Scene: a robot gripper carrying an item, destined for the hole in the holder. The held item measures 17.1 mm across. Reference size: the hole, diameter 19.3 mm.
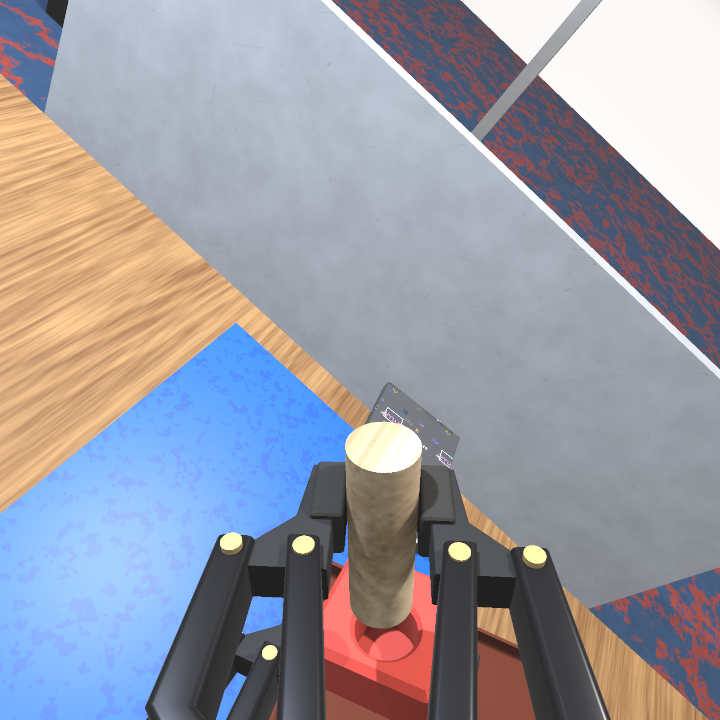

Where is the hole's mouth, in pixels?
[386, 626]
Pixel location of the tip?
[380, 599]
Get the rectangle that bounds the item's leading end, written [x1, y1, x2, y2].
[349, 572, 412, 628]
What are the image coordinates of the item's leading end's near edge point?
[379, 628]
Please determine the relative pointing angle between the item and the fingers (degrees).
90 degrees
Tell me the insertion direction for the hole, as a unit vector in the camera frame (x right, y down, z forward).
[0.00, 0.84, 0.54]
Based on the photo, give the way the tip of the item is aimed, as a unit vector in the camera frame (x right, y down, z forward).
[0.01, 0.85, 0.53]
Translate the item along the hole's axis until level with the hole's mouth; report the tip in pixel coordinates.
[379, 645]
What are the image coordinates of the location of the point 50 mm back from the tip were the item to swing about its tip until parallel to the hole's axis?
[385, 462]
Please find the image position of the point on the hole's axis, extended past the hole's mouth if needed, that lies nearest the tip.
[388, 580]
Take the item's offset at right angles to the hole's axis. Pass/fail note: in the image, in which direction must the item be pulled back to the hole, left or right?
Right
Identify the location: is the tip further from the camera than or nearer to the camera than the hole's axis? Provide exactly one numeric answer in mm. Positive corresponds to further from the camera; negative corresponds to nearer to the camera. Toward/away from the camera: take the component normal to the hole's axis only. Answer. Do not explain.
-6
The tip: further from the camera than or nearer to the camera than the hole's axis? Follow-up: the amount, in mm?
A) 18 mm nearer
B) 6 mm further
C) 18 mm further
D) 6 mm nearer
D
